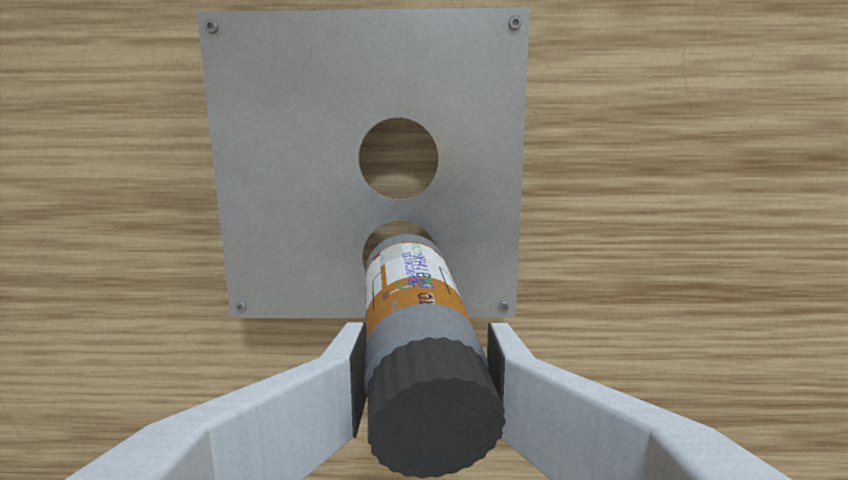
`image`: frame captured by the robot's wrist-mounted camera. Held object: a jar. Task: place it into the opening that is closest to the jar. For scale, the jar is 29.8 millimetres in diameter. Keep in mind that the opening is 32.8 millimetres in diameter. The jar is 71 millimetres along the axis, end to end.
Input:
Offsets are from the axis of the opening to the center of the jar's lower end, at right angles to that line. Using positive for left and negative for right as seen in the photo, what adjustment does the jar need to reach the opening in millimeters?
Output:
+3.2 mm

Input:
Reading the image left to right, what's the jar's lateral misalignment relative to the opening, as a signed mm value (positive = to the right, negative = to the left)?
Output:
+3.2 mm

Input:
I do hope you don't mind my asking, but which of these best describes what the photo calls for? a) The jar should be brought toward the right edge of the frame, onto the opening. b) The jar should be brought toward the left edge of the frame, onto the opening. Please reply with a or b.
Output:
b

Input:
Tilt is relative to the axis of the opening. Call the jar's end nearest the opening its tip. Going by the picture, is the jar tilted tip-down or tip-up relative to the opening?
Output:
tip-up

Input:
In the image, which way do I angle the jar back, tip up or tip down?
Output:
Tip down

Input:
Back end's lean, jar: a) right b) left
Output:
a

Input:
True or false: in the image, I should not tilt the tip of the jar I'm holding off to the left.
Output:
True
